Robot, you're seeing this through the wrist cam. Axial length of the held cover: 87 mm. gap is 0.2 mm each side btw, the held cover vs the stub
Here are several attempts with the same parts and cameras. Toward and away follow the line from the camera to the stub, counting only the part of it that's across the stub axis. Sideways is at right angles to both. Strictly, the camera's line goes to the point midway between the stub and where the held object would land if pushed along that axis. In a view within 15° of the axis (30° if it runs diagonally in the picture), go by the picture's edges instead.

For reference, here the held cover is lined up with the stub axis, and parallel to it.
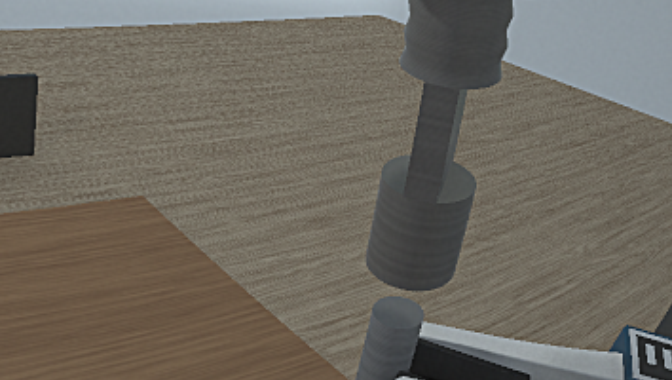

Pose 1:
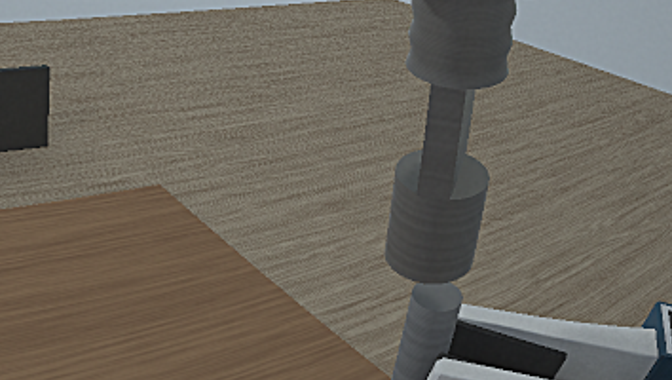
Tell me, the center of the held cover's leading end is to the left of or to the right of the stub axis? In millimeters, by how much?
Left, 3.0 mm

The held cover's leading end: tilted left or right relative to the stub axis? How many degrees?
Right, 2 degrees

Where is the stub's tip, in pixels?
(437, 294)

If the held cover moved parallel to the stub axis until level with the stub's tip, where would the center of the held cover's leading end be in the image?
(420, 295)

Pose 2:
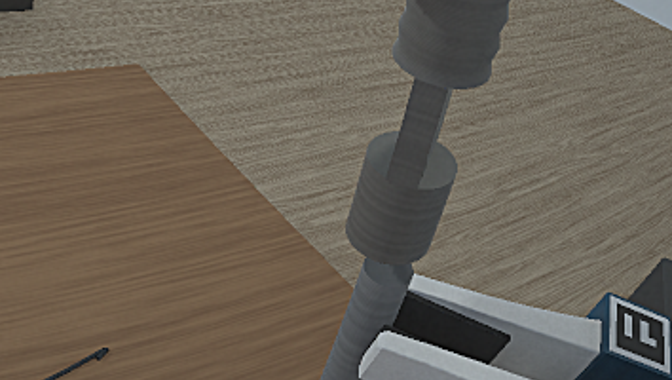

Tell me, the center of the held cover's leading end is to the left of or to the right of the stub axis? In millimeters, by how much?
Left, 2.2 mm

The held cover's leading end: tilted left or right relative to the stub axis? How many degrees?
Right, 1 degree

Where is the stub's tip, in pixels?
(388, 268)

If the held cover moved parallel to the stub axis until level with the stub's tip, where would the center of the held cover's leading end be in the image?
(380, 256)

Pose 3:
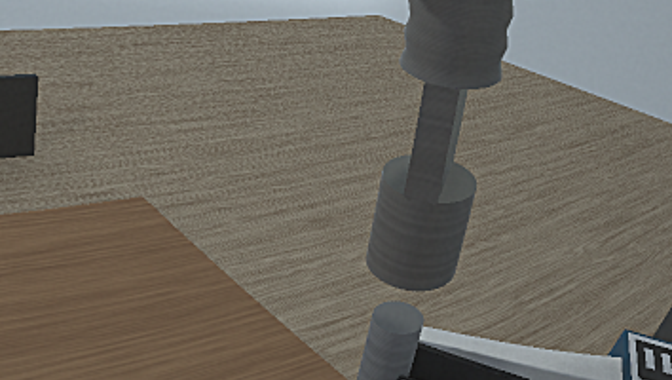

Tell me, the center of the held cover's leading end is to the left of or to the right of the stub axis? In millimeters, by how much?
Left, 0.1 mm

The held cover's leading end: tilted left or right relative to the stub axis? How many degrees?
0 degrees

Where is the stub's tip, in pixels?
(398, 317)

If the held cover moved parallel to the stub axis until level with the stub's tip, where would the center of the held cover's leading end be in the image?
(397, 317)

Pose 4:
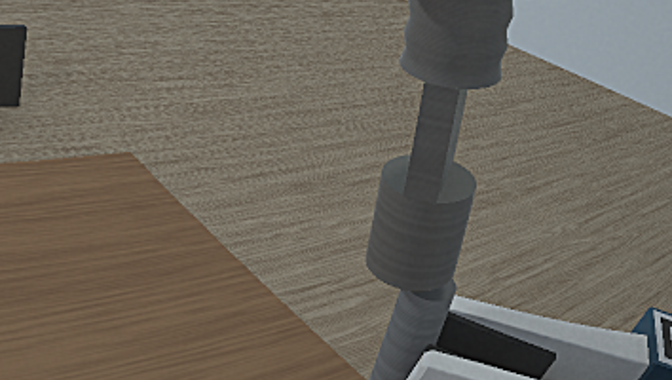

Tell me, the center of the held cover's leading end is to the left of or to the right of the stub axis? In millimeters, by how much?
Left, 4.3 mm

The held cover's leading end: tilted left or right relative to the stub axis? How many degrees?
Right, 4 degrees

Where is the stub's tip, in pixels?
(430, 283)

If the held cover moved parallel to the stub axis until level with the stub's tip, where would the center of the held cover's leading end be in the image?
(406, 275)

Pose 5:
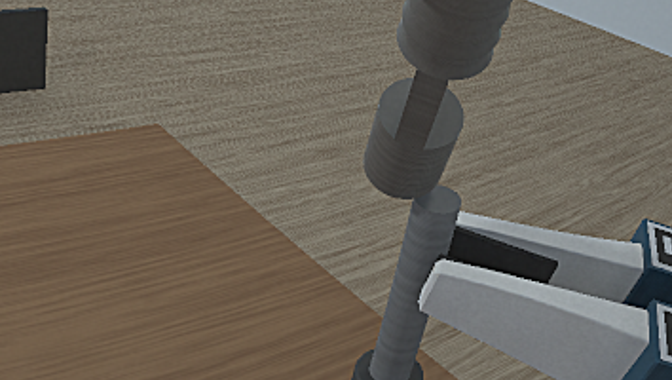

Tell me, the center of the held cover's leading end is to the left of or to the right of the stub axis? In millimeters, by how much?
Left, 8.0 mm

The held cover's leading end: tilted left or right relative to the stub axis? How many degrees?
Left, 5 degrees

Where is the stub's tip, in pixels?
(437, 198)

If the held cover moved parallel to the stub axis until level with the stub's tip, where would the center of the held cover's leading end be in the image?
(399, 181)

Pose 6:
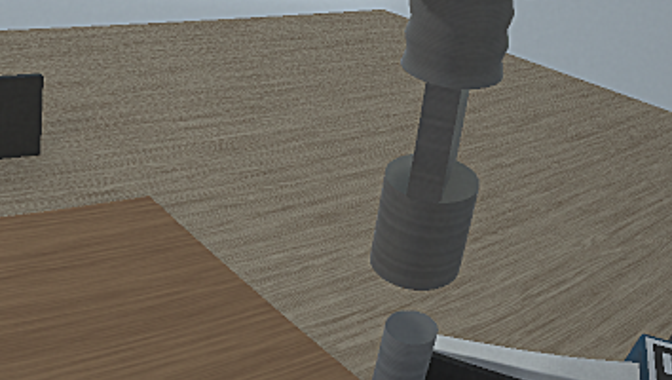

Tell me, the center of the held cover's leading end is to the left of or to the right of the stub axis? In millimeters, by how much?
Left, 2.1 mm

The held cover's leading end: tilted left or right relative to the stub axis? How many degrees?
0 degrees

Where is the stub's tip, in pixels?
(411, 327)

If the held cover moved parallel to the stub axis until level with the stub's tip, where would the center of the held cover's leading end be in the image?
(403, 311)

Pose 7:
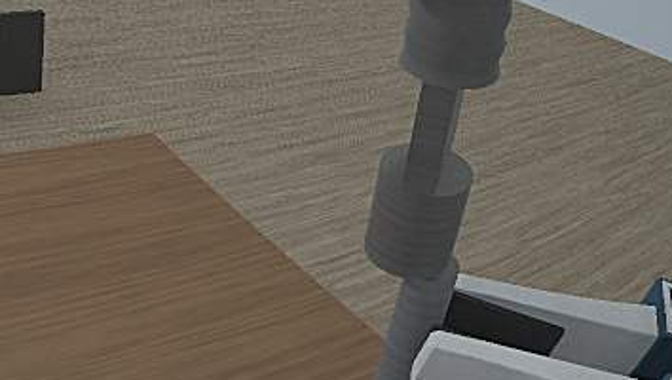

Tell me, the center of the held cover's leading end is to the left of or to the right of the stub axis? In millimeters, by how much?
Left, 5.0 mm

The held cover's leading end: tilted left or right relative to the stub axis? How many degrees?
0 degrees

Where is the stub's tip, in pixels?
(433, 264)

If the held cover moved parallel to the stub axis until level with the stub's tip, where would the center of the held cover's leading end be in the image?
(407, 251)
